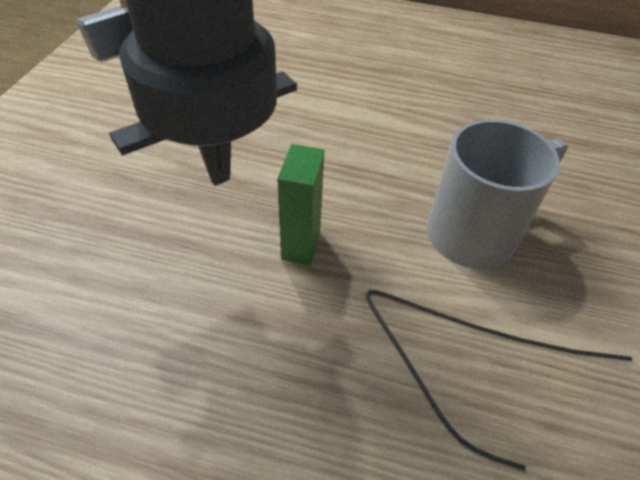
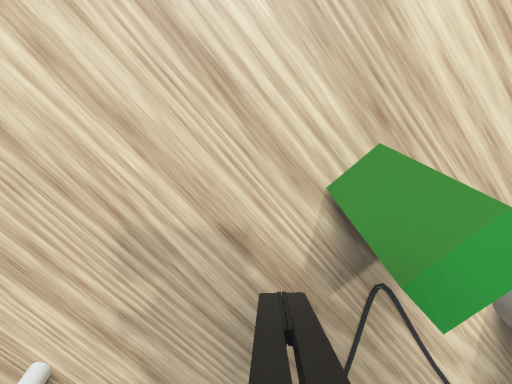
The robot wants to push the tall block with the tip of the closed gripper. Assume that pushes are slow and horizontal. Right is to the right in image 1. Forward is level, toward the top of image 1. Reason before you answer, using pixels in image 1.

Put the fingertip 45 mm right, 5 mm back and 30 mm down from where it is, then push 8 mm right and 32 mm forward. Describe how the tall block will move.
Center of mass: [301, 208]
Path: [286, 217] to [298, 186]
The push is 82 mm up, and the edge of the base is 20 mm past the center of mass.
Tipping takes table friction over about 0.2, and most tables have more.
Answer: It starts to tip over.
